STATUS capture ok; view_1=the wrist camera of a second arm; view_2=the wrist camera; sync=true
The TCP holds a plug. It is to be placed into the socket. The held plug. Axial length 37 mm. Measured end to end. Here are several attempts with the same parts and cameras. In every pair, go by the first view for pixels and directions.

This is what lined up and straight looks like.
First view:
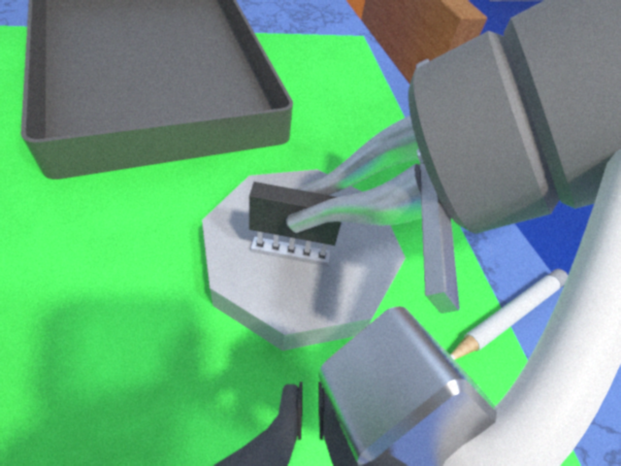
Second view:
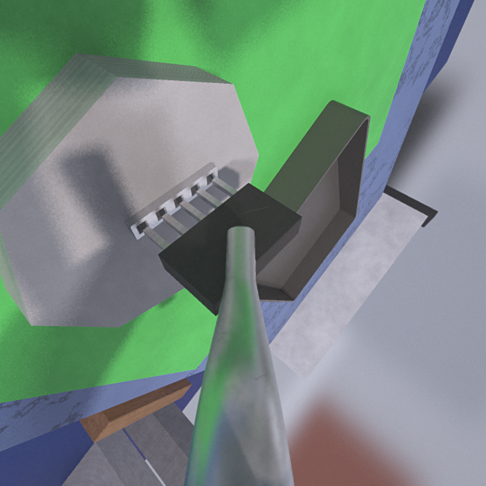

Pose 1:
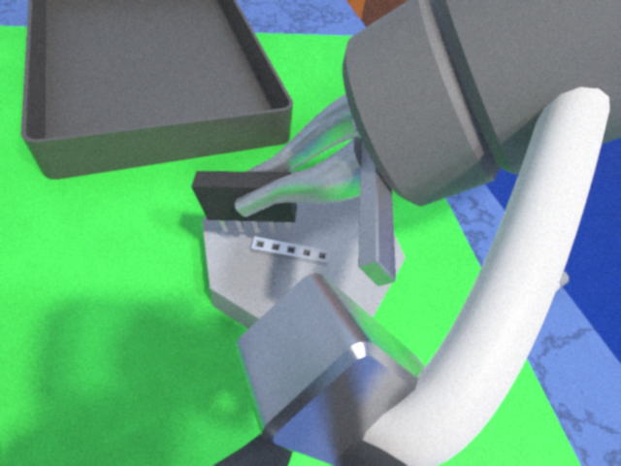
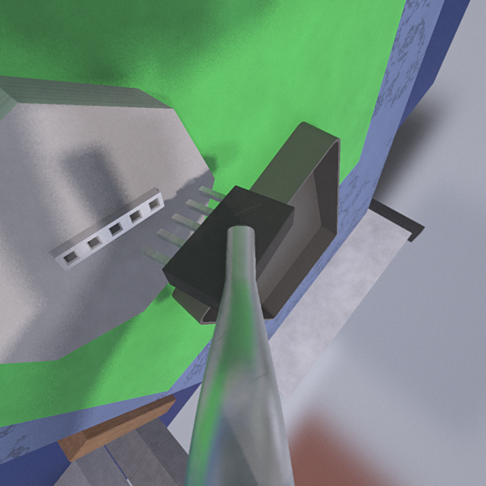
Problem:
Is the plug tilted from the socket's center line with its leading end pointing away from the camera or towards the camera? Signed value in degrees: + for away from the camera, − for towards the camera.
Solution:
3
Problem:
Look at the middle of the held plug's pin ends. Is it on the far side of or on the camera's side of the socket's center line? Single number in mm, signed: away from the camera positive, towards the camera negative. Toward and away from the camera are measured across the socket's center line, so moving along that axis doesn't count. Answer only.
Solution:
3.5
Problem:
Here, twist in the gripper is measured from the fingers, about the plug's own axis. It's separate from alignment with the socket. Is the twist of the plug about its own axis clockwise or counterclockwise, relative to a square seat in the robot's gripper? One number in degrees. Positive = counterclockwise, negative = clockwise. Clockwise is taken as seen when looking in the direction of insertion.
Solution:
0
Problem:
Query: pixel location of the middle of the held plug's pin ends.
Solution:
(258, 230)
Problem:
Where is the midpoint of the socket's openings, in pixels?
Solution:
(291, 249)

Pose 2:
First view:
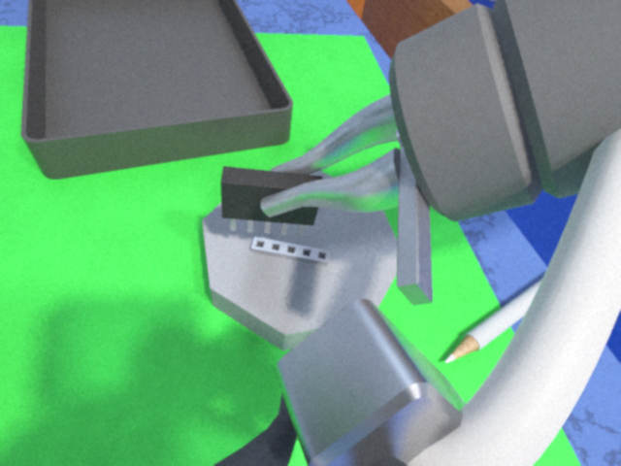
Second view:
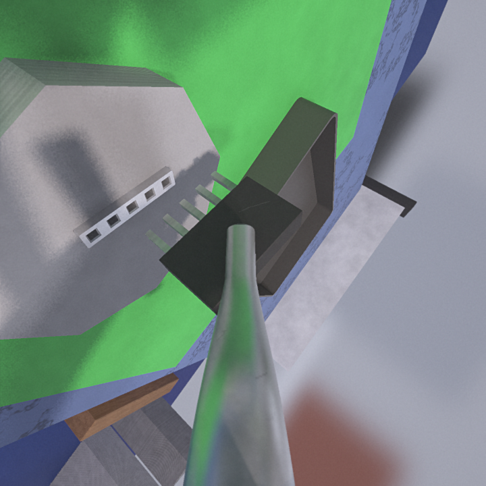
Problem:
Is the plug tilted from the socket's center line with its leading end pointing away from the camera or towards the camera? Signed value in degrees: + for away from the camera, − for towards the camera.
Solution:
2
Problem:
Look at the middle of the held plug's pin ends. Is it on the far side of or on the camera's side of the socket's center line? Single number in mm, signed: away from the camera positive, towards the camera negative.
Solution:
0.7
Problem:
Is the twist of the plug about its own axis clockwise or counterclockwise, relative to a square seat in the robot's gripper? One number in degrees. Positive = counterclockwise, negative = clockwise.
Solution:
9
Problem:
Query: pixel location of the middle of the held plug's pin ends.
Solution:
(267, 231)
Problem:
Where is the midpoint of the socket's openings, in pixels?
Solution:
(291, 249)
